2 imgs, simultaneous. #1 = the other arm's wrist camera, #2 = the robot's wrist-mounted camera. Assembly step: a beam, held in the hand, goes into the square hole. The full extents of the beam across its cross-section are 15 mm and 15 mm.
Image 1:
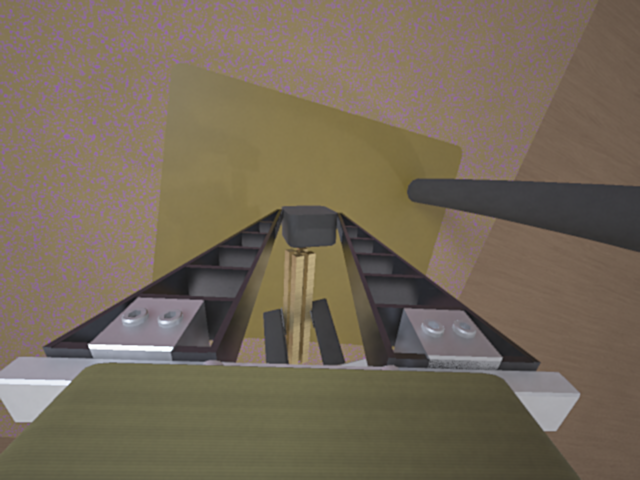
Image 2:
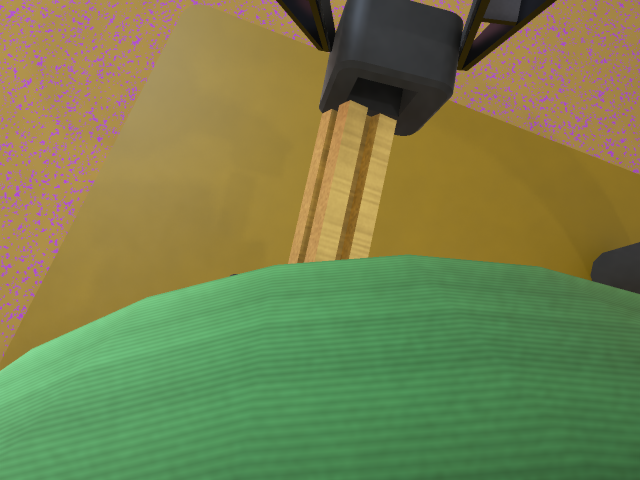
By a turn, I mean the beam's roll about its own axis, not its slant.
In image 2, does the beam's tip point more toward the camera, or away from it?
away
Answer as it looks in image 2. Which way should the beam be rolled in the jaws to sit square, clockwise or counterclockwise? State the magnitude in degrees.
counterclockwise, 26°
